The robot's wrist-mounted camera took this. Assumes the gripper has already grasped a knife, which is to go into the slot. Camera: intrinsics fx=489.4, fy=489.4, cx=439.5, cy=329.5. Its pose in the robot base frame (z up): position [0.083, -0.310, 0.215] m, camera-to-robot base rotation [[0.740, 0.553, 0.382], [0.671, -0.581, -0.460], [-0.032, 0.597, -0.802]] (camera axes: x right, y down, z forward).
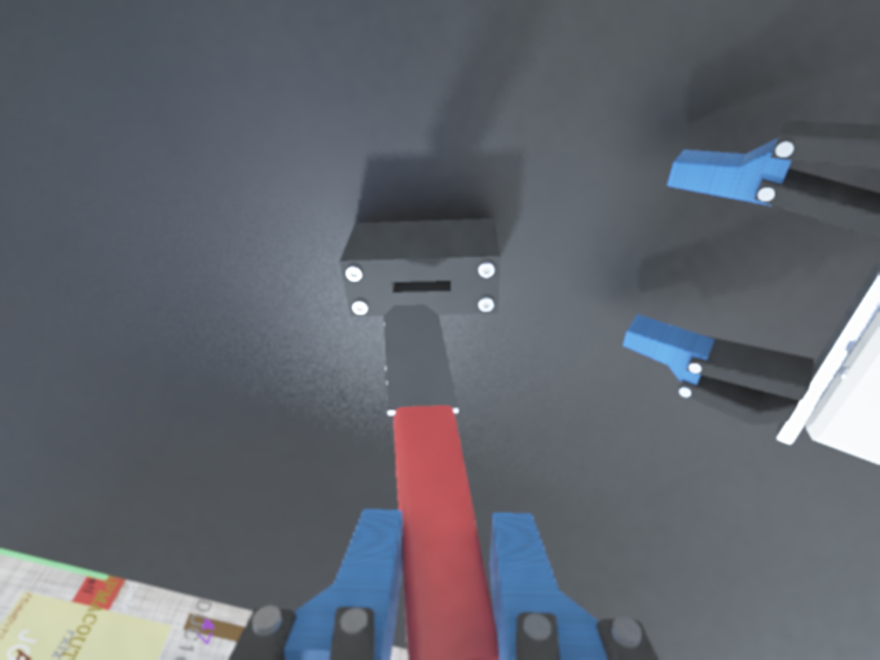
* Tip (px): (409,305)
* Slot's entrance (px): (421,286)
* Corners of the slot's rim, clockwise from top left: (391,282), (450,280), (451,291), (392,292)
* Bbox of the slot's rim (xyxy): [391, 280, 451, 292]
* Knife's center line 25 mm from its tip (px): (414,343)
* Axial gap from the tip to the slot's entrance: 14.0 mm
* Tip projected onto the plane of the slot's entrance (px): (412,287)
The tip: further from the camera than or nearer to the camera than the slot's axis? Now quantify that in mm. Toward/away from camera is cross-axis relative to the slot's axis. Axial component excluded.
1.0 mm further
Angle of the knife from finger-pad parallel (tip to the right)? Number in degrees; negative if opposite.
-8.4
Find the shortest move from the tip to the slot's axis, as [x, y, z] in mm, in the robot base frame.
[2.4, 2.8, 0.0]
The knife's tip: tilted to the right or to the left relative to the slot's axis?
Left
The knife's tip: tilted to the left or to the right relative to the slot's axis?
Left
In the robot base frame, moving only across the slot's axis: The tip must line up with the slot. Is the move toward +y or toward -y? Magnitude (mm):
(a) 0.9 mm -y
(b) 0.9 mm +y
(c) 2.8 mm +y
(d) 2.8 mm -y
c
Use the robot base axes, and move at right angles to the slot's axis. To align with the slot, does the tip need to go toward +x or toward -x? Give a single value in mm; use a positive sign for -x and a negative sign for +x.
-2.4
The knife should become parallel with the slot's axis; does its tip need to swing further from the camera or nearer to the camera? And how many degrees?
1.4 deg nearer
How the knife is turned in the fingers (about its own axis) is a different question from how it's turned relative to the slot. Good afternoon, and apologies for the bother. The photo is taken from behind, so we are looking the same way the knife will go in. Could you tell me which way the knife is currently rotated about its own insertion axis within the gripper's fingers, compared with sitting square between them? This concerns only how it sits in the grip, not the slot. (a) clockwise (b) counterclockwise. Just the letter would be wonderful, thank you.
a
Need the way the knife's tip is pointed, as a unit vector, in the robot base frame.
[-0.11, -0.10, -0.99]
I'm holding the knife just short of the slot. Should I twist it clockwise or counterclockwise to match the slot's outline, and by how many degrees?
Counterclockwise, 7.0 degrees.
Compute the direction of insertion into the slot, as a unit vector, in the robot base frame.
[0.00, 0.00, -1.00]
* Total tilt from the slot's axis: 8.6 deg
